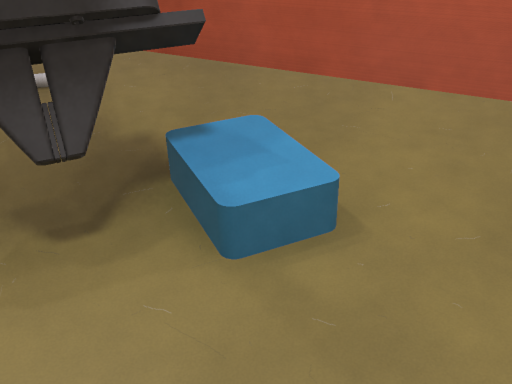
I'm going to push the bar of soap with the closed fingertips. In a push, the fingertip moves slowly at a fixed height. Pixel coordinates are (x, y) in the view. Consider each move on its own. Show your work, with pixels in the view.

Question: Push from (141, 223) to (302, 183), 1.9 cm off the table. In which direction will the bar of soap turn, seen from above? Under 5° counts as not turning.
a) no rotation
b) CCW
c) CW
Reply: Center of mass: (245, 176)
Looking along the push, its line passes 2.9 cm right of the center of mass.
Pushing on the right turns it counterclockwise.
Answer: b

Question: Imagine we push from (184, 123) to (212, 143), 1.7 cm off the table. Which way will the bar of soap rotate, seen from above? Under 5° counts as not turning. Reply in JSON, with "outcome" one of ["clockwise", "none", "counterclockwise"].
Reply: Center of mass: (245, 176)
The line of the push goes through the center of mass.
That leaves almost no lever to turn it.
Answer: {"outcome": "none"}

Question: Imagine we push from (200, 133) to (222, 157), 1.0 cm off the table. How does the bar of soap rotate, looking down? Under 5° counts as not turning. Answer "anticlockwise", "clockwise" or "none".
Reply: Center of mass: (245, 176)
Looking along the push, its line passes 0.1 cm right of the center of mass.
That leaves almost no lever to turn it.
Answer: none

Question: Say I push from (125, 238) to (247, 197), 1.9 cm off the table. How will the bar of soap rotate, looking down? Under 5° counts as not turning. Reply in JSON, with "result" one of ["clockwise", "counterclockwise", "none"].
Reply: Center of mass: (245, 176)
Looking along the push, its line passes 2.7 cm right of the center of mass.
Pushing on the right turns it counterclockwise.
Answer: {"result": "counterclockwise"}

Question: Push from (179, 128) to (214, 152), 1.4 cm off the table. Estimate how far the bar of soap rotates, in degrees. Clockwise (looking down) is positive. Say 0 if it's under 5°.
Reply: Center of mass: (245, 176)
Looking along the push, its line passes 0.1 cm right of the center of mass.
That leaves almost no lever to turn it.
Answer: 0
